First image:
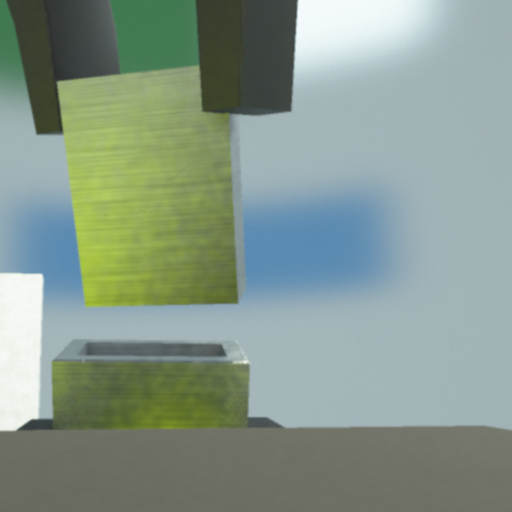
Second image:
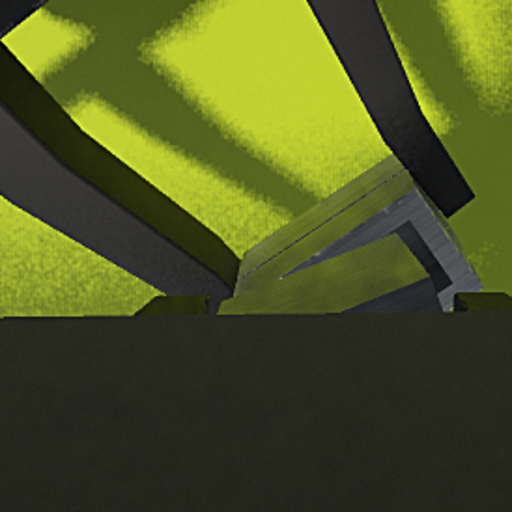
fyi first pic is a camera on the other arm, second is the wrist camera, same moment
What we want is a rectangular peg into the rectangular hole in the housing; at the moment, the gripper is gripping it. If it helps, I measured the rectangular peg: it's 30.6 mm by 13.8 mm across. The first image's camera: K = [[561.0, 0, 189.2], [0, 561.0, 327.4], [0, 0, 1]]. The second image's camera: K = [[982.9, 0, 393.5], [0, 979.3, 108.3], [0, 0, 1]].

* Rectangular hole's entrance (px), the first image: [153, 349]
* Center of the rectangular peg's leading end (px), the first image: [168, 297]
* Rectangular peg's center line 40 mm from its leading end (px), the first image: [150, 87]
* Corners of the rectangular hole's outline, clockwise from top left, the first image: [86, 342], [221, 343], [227, 356], [76, 355]
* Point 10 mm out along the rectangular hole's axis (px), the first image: [153, 304]
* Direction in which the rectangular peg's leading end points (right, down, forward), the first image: [0.07, 0.96, 0.27]
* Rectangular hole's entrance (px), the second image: [358, 300]
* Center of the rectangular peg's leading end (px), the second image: [324, 305]
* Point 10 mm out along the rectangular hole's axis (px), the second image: [361, 320]
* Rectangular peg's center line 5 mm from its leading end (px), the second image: [325, 311]
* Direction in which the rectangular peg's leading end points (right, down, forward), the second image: [-0.10, 0.00, 1.00]
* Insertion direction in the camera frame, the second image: [-0.09, -0.15, 0.99]
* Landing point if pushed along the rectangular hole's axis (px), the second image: [323, 281]
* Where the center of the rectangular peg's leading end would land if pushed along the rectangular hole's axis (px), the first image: [167, 355]

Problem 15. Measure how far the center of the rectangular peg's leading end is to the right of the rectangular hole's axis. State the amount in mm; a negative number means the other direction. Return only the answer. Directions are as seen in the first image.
3

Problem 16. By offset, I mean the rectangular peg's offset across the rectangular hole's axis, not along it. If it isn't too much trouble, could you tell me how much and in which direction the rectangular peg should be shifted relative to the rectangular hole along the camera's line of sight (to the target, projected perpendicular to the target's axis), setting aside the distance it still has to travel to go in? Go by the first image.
7 mm away from the camera

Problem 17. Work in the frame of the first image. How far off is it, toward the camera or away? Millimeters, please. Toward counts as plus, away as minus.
+7 mm

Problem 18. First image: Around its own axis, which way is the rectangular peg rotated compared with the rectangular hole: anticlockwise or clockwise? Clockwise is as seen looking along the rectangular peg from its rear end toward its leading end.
Clockwise

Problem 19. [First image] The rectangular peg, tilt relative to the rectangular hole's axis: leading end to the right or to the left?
Right

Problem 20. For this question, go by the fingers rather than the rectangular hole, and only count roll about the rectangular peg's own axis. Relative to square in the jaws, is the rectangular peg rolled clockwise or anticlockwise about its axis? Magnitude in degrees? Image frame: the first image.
Anticlockwise, 21°

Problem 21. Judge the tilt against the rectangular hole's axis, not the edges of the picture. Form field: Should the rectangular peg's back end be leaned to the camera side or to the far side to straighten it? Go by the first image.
The back end should be leaned 6° to the far side.

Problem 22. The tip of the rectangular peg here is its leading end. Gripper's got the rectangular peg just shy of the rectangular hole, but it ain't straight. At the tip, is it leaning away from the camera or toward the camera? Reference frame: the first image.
Away

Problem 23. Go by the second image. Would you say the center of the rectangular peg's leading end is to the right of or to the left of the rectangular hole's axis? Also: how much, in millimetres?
Left, 6 mm

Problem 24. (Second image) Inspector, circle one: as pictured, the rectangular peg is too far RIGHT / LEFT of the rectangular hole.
Left
